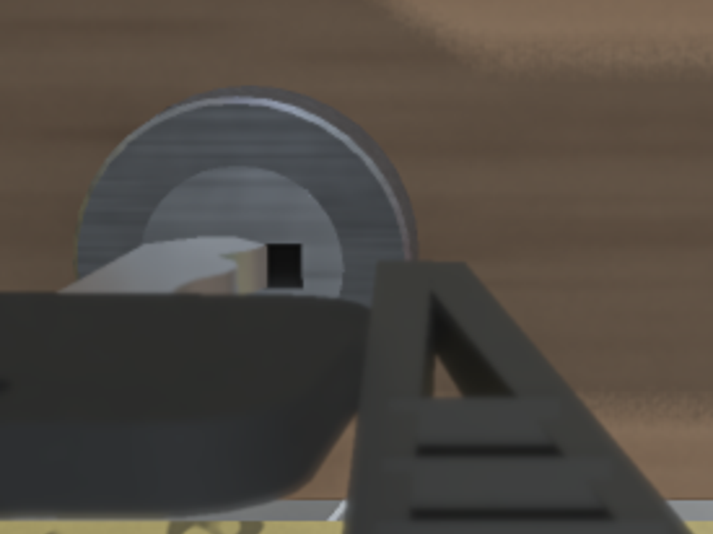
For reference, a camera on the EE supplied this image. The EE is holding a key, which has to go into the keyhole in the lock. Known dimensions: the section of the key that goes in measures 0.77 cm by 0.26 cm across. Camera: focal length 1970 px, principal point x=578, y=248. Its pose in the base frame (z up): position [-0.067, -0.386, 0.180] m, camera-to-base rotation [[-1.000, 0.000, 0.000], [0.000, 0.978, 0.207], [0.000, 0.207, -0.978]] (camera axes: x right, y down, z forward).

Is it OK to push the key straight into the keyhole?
Not yet. Swing the key's back end 3 deg to the right and 3 deg toward the bottom of the picture, pivoting on its tip. Shift the key 0.0026 m toward the bottom of the picture. Then guide it straight in.
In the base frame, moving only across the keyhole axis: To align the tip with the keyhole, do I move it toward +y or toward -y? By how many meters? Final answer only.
+y, 0.0026 m
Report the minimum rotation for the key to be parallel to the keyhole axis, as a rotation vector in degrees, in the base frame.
[-3, -3, 0]
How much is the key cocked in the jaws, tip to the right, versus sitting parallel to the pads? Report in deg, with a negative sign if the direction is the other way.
3
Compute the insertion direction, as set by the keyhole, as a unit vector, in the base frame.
[0.00, 0.00, -1.00]
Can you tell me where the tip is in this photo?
x=219, y=258
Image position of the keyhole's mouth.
x=241, y=266
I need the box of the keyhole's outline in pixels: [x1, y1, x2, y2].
[179, 243, 303, 288]
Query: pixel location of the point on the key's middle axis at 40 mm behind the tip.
x=5, y=402
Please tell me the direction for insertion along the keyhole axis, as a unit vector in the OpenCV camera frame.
[0.00, -0.21, 0.98]
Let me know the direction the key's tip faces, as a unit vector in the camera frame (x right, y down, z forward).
[0.04, -0.15, 0.99]
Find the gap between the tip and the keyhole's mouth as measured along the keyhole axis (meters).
0.0097 m
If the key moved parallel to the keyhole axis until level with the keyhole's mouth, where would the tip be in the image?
x=244, y=227
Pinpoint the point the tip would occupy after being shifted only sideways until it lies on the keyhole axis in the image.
x=215, y=299
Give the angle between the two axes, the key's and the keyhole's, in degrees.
4 deg
